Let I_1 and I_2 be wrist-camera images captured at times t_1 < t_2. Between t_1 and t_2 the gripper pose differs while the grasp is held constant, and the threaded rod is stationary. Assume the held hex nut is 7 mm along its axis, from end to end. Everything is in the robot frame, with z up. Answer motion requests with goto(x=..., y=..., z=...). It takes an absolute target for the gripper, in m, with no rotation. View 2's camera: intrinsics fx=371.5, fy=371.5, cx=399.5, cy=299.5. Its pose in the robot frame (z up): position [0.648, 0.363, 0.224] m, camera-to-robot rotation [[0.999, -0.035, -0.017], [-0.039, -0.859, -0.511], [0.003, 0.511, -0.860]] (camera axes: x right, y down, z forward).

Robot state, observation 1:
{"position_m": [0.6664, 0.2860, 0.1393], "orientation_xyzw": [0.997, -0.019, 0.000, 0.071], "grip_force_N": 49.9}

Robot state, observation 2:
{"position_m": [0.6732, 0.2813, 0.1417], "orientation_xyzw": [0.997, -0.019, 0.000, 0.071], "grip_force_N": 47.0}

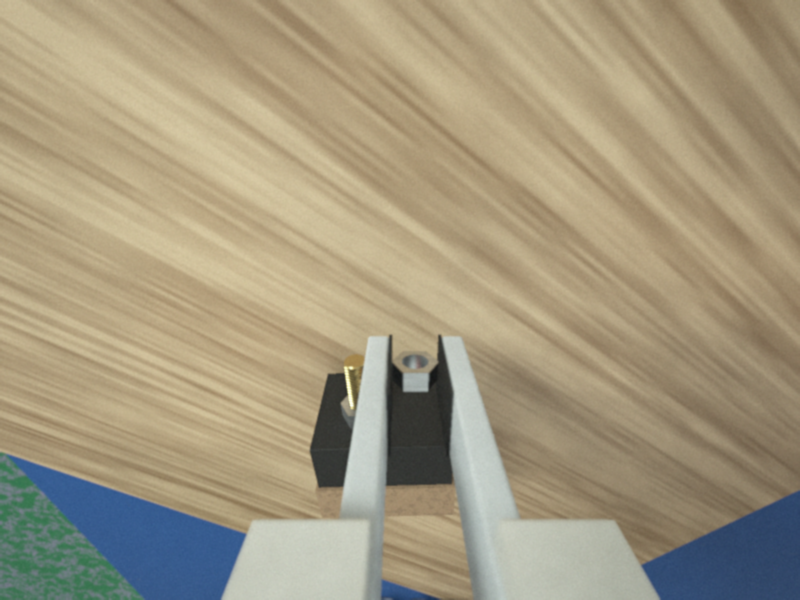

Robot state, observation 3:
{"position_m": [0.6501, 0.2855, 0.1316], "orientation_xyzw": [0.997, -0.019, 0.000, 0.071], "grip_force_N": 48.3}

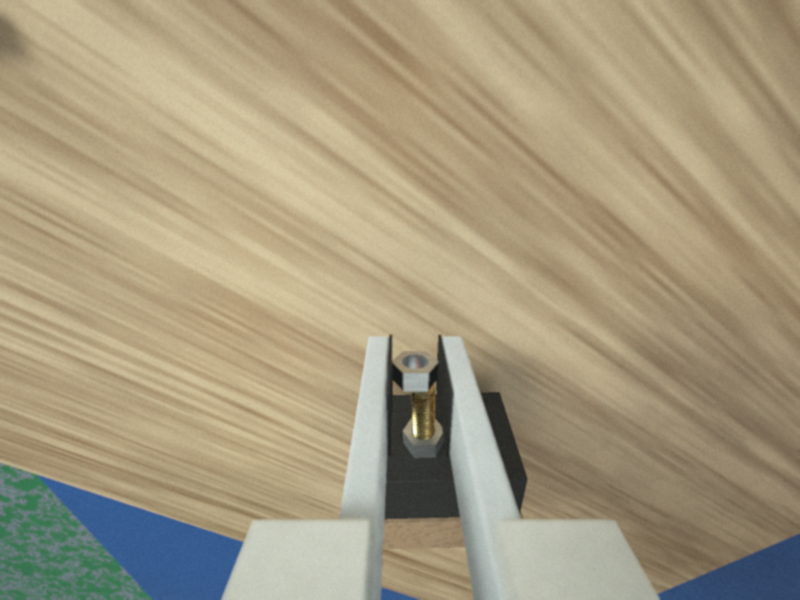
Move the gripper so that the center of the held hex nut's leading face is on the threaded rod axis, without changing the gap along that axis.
goto(x=0.6528, y=0.2855, z=0.1300)
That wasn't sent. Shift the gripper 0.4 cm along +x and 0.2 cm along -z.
goto(x=0.6541, y=0.2855, z=0.1296)
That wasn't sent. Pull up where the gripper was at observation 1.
[0.6664, 0.2860, 0.1393]
